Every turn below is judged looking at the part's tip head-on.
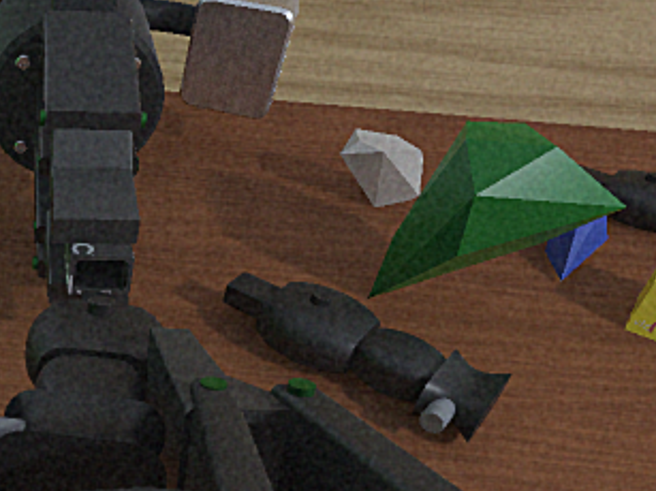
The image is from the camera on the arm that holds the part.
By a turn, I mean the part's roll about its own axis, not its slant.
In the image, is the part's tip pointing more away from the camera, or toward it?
away
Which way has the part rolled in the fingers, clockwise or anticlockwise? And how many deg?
2 degrees anticlockwise
